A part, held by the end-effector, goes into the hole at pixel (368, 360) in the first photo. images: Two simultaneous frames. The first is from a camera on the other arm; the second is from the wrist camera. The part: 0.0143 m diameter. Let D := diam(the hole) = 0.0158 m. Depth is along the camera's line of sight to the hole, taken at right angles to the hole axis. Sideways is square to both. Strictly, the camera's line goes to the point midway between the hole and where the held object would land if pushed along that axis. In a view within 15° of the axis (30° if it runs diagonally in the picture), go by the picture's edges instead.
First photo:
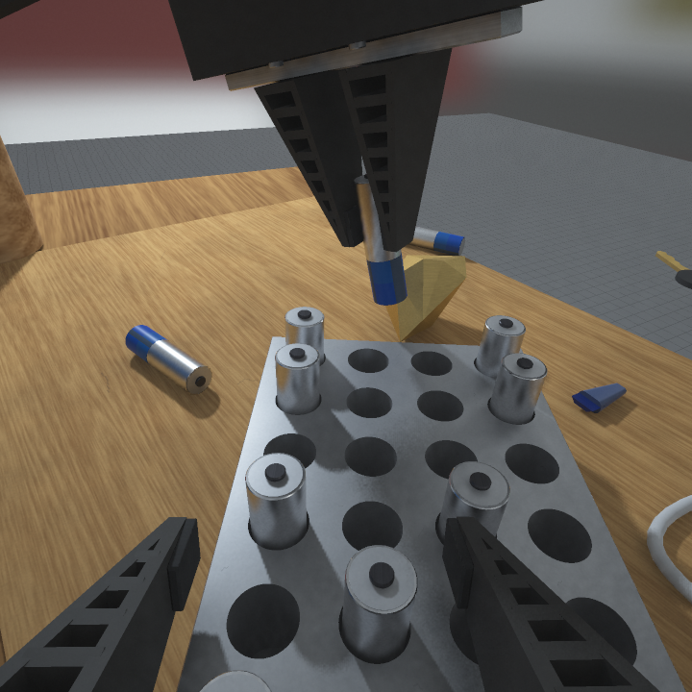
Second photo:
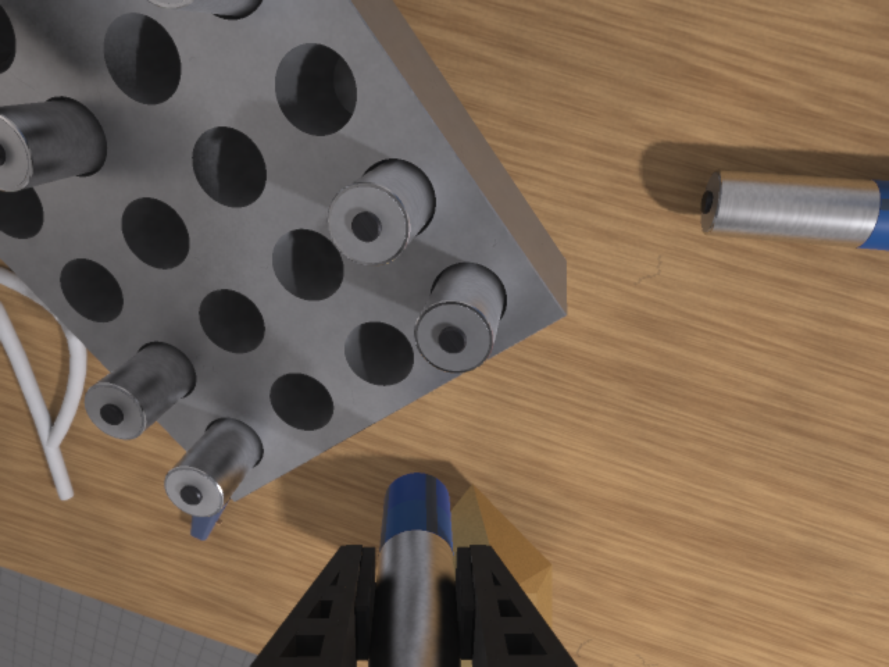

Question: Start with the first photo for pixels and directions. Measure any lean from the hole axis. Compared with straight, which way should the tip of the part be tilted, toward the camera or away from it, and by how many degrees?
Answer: Away from the camera, 2°

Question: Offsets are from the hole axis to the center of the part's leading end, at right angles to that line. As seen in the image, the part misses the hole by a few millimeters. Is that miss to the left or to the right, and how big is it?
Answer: To the right, 6.6 mm

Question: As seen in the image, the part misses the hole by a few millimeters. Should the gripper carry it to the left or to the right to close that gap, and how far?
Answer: To the left, 6.6 mm

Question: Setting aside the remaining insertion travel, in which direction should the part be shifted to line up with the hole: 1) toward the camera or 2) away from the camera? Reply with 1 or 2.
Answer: 1

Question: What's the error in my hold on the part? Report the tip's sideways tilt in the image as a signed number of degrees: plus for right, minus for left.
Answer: 13°
